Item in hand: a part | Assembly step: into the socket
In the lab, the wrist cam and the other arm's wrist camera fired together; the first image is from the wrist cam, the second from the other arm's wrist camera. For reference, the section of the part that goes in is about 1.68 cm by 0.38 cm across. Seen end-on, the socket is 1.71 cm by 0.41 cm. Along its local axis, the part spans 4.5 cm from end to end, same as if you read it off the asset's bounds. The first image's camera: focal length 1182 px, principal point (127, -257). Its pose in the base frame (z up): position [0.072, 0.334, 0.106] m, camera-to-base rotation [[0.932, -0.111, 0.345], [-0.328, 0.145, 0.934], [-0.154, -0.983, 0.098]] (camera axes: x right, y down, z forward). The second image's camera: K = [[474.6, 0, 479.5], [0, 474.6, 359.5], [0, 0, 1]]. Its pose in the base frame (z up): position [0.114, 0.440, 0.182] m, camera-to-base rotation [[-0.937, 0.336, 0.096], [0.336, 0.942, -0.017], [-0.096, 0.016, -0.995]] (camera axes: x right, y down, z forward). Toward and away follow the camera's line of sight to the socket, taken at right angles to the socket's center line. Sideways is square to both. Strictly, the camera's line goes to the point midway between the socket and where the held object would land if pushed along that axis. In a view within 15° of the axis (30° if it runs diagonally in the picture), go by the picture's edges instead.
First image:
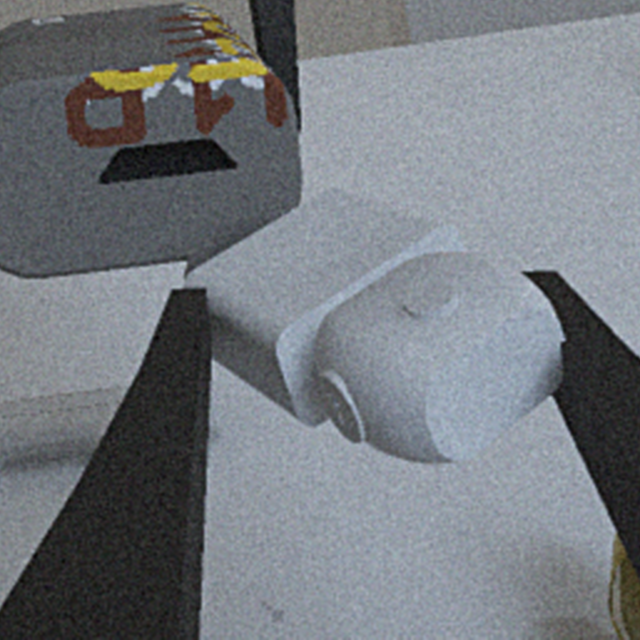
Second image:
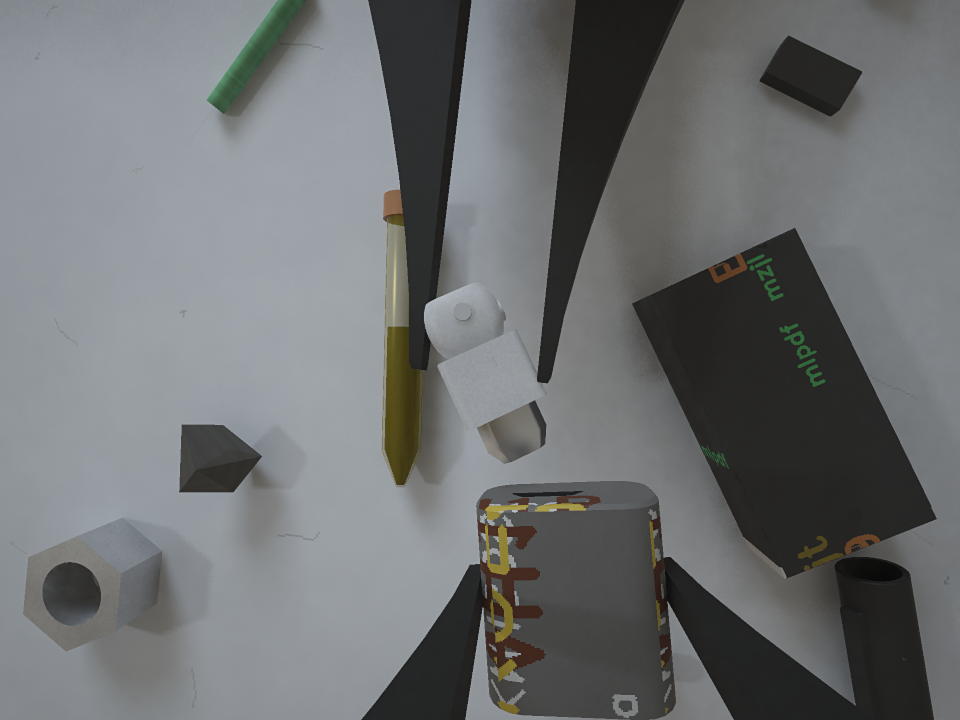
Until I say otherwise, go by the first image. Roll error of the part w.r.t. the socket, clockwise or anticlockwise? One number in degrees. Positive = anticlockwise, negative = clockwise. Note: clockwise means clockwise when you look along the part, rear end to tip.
14.7

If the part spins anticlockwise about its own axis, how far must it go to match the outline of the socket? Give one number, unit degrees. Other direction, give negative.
-14.7

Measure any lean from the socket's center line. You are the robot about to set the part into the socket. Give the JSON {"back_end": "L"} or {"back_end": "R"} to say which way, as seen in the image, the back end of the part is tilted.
{"back_end": "R"}

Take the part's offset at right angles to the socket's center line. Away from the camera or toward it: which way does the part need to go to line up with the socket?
toward

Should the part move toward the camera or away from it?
toward

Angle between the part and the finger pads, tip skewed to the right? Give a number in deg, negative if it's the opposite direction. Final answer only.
-30.7
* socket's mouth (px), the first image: (166, 159)
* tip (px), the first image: (223, 241)
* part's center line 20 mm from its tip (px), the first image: (322, 291)
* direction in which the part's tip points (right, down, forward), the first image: [-0.42, 0.13, 0.90]
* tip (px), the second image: (525, 454)
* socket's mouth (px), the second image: (547, 494)
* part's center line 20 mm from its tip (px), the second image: (492, 382)
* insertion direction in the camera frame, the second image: [0.07, 1.00, -0.04]
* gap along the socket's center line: 8.4 mm
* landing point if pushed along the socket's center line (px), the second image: (528, 487)
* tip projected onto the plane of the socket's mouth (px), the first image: (212, 216)

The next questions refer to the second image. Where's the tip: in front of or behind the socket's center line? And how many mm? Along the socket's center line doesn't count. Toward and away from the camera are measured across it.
behind, 7.6 mm

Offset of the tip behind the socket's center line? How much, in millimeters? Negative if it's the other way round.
7.6
